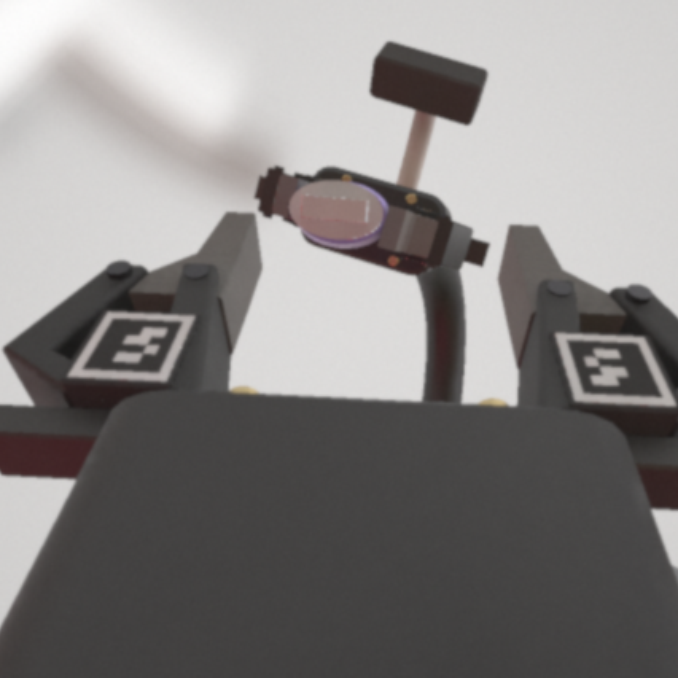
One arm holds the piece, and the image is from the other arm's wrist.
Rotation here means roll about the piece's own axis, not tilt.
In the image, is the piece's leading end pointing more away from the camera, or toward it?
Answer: Toward
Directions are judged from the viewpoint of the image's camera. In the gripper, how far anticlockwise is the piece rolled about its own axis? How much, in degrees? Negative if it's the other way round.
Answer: 12
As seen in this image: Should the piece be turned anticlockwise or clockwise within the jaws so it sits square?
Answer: Clockwise
